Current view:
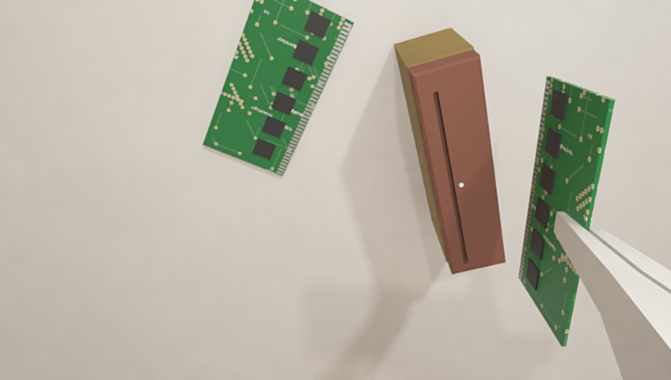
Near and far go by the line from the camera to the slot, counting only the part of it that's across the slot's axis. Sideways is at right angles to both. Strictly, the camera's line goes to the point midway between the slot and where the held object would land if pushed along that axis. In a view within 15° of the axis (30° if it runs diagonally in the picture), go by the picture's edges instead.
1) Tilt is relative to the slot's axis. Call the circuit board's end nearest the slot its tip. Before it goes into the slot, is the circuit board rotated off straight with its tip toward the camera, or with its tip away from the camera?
It's rotated with its tip away from the camera.

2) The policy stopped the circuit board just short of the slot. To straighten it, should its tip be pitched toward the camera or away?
Its tip should be pitched toward the camera.

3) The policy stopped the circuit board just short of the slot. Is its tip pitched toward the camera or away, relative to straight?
Its tip is pitched away from the camera.

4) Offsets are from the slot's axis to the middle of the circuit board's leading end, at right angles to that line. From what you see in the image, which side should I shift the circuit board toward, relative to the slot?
The left

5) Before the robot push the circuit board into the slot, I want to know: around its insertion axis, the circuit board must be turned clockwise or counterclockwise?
Counterclockwise

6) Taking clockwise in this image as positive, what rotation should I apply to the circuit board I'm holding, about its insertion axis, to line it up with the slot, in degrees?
-14°

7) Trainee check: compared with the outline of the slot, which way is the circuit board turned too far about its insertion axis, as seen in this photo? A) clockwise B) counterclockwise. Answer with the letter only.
A
